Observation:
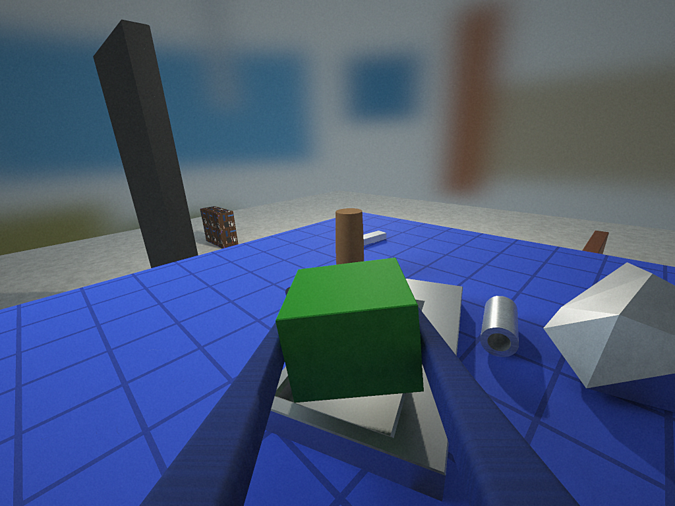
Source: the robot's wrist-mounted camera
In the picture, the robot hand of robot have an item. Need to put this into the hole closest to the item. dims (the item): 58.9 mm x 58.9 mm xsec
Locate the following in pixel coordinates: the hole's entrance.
(351, 370)
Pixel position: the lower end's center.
(356, 356)
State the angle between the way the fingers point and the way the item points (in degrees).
93°
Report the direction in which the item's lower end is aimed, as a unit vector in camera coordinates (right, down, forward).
[0.14, 0.94, 0.30]
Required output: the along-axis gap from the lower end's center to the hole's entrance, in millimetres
13.8 mm
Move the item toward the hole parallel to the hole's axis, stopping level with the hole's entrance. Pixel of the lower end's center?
(356, 376)
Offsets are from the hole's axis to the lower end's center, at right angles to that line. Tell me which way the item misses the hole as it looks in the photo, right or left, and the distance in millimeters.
Right, 3.0 millimeters
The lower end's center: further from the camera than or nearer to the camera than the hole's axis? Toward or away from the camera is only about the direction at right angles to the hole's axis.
nearer
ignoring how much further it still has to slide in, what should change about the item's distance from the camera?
make it farther
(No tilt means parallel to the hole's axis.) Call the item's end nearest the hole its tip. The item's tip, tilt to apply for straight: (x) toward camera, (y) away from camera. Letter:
y
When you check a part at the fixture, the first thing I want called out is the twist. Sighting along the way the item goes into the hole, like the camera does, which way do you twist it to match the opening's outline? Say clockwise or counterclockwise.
clockwise
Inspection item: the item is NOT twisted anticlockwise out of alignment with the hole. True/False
False
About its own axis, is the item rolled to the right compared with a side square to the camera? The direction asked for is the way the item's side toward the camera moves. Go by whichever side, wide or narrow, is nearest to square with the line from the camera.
no
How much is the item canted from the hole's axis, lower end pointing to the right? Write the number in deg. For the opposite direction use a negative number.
6
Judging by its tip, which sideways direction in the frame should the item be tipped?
Left
